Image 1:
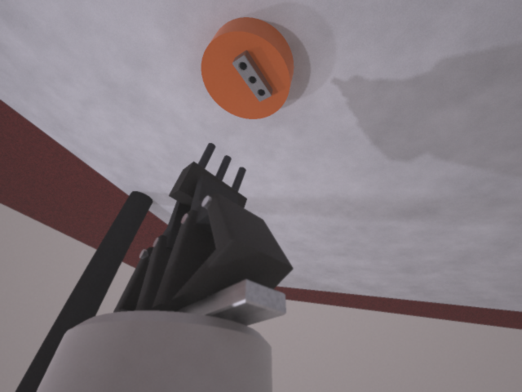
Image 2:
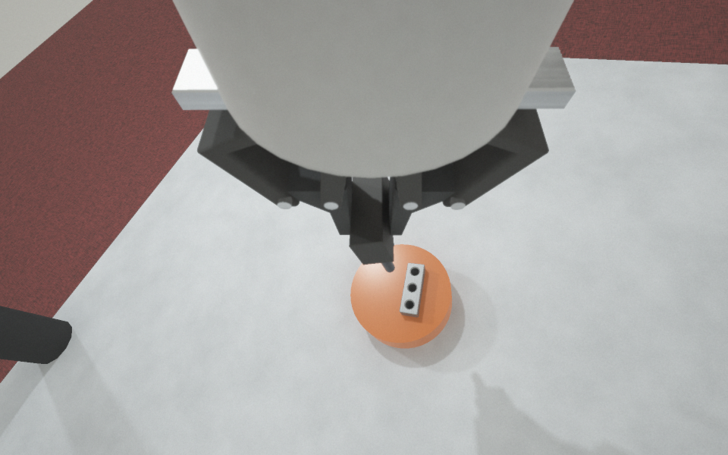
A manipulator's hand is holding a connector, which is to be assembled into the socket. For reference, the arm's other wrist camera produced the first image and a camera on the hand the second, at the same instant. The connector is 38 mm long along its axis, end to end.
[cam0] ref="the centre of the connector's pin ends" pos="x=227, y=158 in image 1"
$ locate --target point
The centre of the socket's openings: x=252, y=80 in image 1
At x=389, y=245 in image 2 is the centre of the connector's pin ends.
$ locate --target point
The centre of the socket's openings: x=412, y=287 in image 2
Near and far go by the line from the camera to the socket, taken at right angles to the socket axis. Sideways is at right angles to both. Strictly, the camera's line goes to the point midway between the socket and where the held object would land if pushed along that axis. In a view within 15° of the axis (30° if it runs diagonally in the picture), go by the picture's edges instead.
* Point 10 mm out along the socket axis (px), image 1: x=249, y=88
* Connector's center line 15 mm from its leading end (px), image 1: x=219, y=177
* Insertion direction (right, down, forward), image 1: [0.20, -0.81, 0.54]
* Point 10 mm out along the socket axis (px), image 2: x=410, y=282
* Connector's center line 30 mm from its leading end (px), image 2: x=372, y=212
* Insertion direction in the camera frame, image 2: [0.25, 0.48, 0.84]
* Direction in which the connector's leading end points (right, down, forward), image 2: [0.30, 0.49, 0.82]
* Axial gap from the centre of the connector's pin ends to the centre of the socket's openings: 77.2 mm
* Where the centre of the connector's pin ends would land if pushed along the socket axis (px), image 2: x=410, y=293
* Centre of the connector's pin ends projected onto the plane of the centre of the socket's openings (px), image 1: x=255, y=85
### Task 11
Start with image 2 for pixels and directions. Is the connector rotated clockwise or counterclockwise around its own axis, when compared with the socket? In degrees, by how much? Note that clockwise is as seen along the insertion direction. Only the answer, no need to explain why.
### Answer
Counterclockwise, 12 deg
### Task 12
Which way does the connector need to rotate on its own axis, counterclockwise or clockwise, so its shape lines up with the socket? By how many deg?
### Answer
Clockwise, 12 deg
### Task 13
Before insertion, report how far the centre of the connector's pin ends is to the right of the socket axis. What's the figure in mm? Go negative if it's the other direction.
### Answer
-2.6
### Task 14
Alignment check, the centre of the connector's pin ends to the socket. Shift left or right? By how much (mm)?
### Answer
Right, 2.6 mm
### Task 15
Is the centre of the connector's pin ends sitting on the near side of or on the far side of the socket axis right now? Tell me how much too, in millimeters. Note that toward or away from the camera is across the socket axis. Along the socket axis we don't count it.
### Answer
Near side, 3.5 mm
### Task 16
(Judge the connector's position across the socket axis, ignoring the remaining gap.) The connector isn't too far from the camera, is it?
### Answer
No, it isn't.
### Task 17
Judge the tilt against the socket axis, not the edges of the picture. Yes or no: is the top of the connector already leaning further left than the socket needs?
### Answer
yes
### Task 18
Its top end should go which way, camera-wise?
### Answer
Toward the camera.
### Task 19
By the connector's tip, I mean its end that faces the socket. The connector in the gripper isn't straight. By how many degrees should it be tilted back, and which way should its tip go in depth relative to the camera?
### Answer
2°, tip away from the camera
